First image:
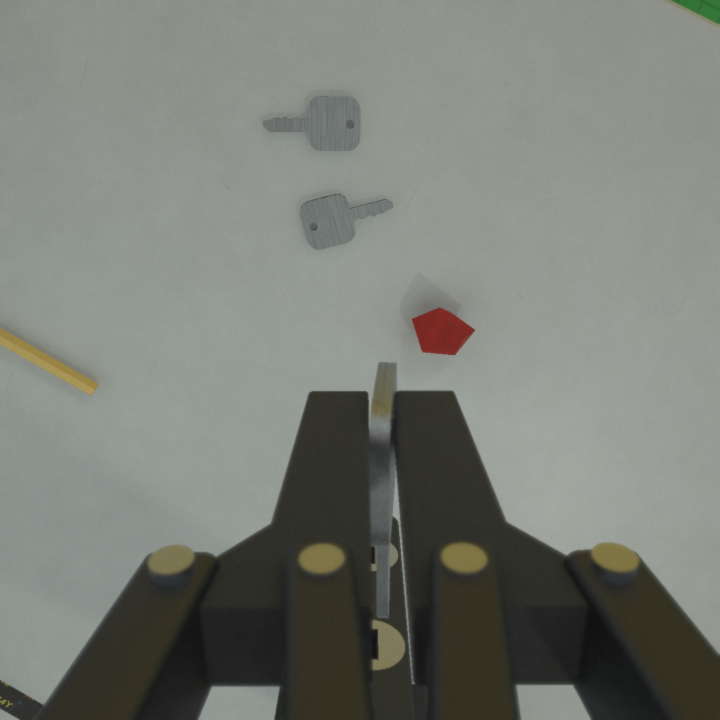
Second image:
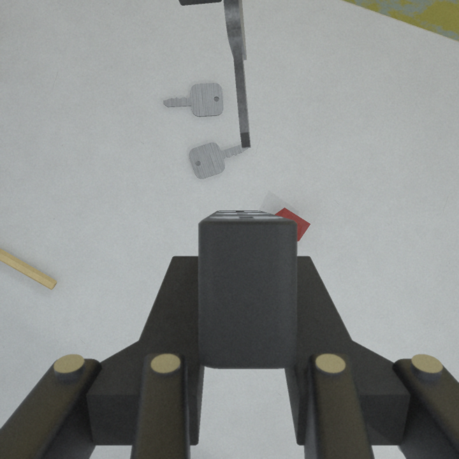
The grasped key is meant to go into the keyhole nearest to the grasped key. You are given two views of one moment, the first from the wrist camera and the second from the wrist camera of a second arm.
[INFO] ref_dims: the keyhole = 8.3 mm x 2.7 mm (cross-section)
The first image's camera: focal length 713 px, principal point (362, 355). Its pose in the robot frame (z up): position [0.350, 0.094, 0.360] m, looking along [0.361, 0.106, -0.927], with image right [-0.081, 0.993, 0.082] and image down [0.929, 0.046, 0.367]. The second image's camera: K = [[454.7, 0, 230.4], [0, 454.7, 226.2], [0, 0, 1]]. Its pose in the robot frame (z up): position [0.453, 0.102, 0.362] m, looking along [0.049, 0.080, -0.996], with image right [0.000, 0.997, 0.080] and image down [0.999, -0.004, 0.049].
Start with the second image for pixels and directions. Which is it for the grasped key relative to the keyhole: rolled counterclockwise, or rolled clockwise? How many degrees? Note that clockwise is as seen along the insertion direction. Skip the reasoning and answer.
clockwise, 5°

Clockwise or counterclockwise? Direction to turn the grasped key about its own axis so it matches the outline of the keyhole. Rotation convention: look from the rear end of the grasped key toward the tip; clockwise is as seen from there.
counterclockwise

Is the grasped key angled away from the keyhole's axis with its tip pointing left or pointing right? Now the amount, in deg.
right, 5°

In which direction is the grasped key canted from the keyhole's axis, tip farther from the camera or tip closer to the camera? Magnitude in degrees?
farther, 1°

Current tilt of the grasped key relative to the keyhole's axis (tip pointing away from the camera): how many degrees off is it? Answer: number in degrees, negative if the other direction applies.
1

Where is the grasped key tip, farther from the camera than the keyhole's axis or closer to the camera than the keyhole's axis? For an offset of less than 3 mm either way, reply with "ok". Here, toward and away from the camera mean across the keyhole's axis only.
closer

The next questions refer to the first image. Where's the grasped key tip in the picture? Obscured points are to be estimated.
(383, 613)

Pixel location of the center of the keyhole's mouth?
(371, 643)

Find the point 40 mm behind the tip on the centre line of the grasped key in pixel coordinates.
(384, 417)

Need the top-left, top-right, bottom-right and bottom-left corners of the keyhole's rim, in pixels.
(364, 628), (377, 629), (378, 660), (365, 659)

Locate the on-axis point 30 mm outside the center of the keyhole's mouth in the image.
(385, 517)

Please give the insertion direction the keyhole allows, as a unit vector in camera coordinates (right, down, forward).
[-0.08, 0.93, 0.37]

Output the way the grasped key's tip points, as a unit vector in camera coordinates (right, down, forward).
[0.01, 0.92, 0.39]

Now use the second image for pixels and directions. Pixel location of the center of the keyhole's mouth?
(242, 213)

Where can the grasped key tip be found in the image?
(246, 147)

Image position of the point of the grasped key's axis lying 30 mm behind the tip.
(234, 12)

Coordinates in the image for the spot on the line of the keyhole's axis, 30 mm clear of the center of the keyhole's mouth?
(242, 91)

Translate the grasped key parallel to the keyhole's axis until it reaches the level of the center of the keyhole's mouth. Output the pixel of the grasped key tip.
(246, 214)

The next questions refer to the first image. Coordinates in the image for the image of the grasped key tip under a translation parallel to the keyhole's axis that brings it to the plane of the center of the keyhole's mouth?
(375, 677)

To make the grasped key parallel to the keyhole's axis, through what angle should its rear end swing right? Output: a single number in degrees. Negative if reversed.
5

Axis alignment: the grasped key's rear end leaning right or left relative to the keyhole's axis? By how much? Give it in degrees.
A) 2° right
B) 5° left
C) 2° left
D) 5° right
B
